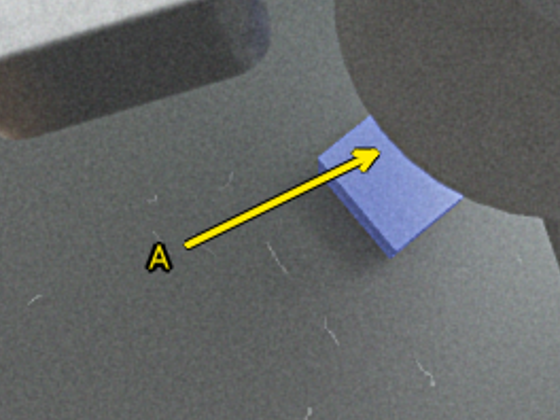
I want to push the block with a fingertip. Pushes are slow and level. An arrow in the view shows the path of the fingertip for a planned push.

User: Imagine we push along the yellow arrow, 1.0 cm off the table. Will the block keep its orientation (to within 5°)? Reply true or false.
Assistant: false
